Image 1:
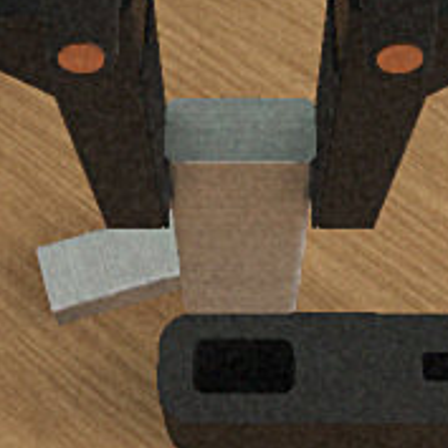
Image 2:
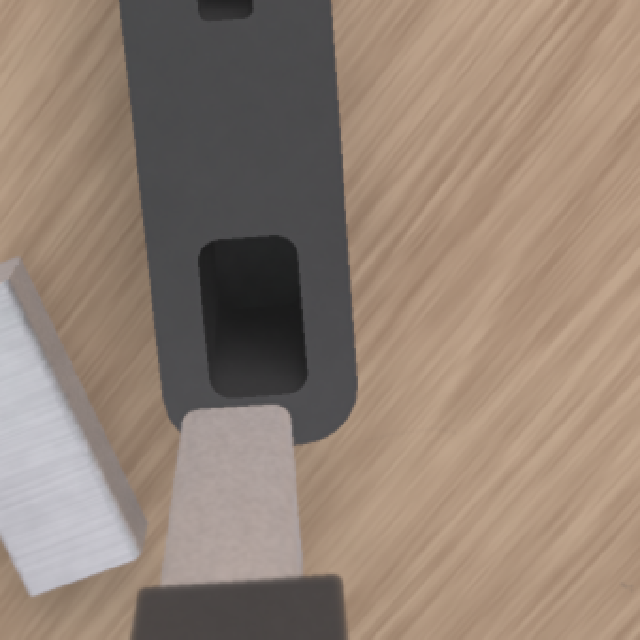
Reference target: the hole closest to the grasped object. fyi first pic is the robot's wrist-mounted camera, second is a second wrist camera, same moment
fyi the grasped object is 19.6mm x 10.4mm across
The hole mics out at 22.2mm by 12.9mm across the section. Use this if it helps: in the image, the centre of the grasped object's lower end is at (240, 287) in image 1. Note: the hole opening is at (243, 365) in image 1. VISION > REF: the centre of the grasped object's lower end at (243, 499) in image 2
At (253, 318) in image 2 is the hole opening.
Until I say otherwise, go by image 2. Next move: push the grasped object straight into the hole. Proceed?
Yes. It's lined up and straight, so slide it straight in.
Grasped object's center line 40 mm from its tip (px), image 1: (240, 166)
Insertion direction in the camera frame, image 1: [0.00, 0.29, 0.96]
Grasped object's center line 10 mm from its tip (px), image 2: (241, 566)
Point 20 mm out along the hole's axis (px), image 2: (250, 394)
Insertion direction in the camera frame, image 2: [0.00, -0.22, 0.98]
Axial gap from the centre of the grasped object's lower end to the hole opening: 39.1 mm
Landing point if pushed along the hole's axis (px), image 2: (249, 323)
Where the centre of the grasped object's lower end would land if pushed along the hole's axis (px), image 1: (239, 363)
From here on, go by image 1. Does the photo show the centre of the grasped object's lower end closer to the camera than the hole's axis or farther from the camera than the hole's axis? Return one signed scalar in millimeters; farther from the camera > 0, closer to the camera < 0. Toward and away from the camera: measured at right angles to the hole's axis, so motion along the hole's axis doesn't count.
+0.5
